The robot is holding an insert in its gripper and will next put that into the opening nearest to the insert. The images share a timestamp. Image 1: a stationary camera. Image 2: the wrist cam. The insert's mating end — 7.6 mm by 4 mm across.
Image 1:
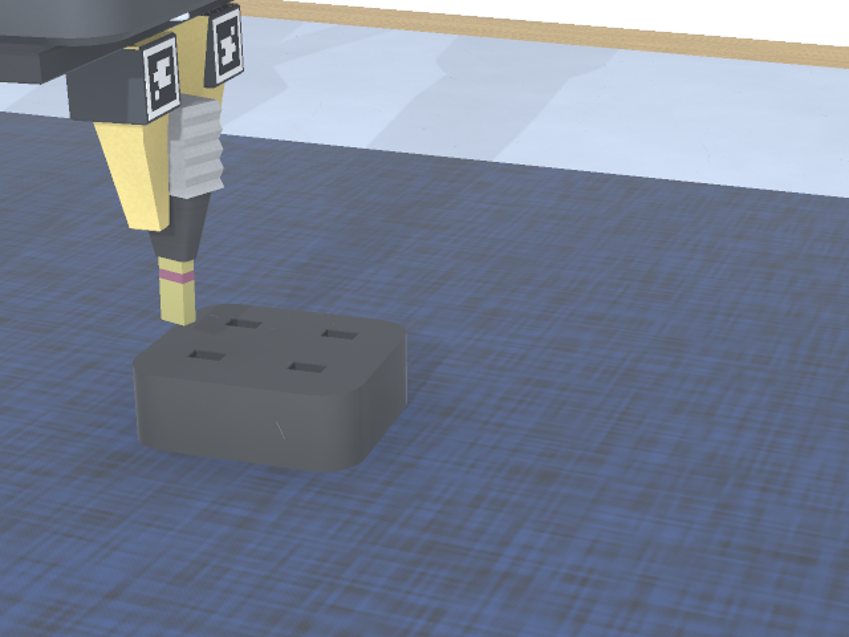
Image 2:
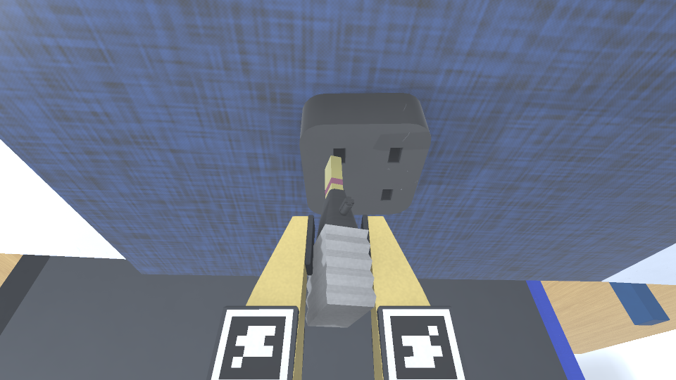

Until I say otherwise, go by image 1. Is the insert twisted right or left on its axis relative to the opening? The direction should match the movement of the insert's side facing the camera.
Left

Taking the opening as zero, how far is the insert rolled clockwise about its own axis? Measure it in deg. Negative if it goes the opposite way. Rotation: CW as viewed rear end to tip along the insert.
18
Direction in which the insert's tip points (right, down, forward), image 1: [-0.01, 0.94, 0.34]
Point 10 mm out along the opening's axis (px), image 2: (340, 174)
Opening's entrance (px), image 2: (339, 156)
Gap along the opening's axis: 9.4 mm

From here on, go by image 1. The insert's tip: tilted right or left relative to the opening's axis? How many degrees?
1° left

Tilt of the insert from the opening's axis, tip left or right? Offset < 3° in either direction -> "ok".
ok
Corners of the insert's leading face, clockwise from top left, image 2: (330, 154), (341, 157), (334, 170), (324, 168)

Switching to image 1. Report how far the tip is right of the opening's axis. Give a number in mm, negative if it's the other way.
-6.5

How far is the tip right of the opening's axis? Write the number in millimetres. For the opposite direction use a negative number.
-6.5
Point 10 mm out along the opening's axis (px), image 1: (205, 316)
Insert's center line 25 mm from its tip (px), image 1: (174, 221)
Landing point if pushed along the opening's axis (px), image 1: (180, 356)
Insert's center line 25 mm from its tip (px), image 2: (334, 220)
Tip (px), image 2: (332, 163)

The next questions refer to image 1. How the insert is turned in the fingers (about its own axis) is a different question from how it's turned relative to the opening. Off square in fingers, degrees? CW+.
+18°

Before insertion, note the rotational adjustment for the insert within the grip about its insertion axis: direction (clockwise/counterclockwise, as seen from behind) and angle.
Counterclockwise, 18°
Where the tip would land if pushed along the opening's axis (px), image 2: (332, 145)
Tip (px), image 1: (178, 320)
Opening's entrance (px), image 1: (207, 354)
